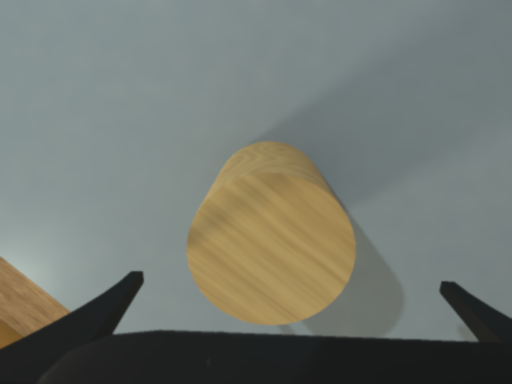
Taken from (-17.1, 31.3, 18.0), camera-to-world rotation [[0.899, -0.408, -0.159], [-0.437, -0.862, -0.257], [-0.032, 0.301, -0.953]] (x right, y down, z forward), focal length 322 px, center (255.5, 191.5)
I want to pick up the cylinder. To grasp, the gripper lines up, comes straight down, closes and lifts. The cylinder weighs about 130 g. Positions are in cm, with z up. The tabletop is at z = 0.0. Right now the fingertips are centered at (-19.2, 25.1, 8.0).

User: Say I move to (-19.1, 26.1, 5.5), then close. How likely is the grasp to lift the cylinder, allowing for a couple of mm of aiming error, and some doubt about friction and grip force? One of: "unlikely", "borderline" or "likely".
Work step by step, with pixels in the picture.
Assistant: Open fingertips: (154, 224) and (405, 232)
Their height above the table: 5.5 cm
Way in: clear.
The fingers overlap it by 1.8 cm from their tips.
Width at the pads: 6.1 cm
Once gripped, the pads press on it head-on.
Weight: about 130 g
Center of mass: (269, 218), 0.3 cm horizontally from the middle of where it's gripped
The pads can hold that.
Answer: likely

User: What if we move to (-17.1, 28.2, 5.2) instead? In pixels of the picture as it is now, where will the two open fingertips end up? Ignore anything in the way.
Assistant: (171, 159) and (434, 165)

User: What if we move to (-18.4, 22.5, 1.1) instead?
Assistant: (221, 242) and (404, 247)

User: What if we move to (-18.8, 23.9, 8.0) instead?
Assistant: (170, 299) and (460, 309)

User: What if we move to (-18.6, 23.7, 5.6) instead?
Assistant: (191, 267) and (434, 275)

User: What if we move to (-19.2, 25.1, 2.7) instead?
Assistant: (181, 219) and (386, 225)

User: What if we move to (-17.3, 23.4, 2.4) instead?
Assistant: (229, 232) and (430, 237)

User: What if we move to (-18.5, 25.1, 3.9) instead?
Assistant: (187, 223) and (410, 230)
